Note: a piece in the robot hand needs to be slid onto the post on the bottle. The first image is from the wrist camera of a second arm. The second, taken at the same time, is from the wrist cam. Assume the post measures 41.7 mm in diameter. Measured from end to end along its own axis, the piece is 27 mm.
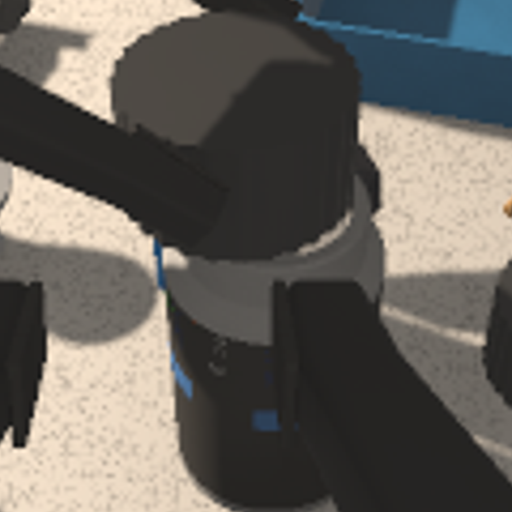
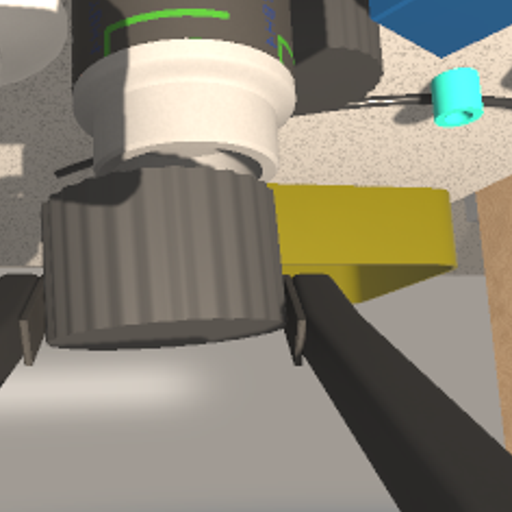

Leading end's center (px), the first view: (236, 182)
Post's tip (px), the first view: (275, 201)
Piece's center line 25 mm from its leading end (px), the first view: (235, 84)
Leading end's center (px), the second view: (158, 209)
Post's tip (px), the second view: (186, 177)
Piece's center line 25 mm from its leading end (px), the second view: (167, 325)
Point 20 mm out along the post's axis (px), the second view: (190, 263)
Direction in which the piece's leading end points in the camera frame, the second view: [-0.08, -0.98, 0.17]
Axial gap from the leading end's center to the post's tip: 9 mm
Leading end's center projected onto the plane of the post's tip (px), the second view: (157, 167)
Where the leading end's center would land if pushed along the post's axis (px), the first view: (236, 215)
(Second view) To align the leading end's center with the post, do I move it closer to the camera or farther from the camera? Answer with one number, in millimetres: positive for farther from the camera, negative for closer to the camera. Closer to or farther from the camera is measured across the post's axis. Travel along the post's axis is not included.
7
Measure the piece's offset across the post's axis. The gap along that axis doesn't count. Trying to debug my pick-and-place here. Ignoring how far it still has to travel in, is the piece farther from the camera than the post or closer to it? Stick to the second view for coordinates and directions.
Closer
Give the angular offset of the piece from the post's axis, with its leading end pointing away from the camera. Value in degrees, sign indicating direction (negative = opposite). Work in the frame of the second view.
0
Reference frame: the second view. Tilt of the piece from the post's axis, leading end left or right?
Left
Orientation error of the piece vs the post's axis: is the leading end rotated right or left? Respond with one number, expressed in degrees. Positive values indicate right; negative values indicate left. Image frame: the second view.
-2
